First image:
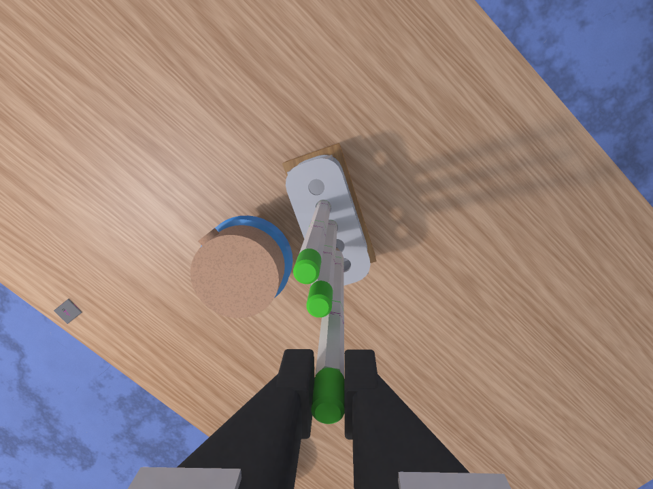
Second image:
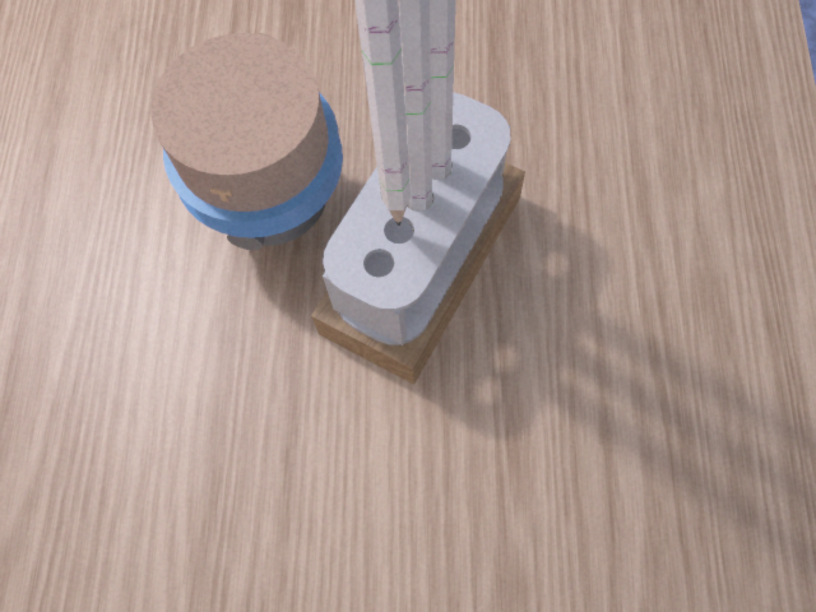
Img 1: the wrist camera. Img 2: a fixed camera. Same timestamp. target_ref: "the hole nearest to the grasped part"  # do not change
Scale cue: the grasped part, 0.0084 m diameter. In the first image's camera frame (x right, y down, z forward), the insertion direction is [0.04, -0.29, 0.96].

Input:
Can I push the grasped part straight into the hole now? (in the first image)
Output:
Yes. It's lined up and straight, so guide it straight in.
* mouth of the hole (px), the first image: [336, 246]
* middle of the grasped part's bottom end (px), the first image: [336, 248]
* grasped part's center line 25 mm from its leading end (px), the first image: [336, 261]
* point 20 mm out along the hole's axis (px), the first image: [336, 256]
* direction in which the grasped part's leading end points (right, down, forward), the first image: [0.04, -0.29, 0.96]
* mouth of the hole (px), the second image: [399, 229]
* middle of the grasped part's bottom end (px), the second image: [398, 224]
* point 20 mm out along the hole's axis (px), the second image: [396, 198]
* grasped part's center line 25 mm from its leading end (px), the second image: [394, 183]
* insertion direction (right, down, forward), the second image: [0.03, 0.36, 0.93]
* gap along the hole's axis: 3.5 mm
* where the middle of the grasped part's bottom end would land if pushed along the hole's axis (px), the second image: [399, 229]
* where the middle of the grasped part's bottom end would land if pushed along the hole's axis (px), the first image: [336, 246]
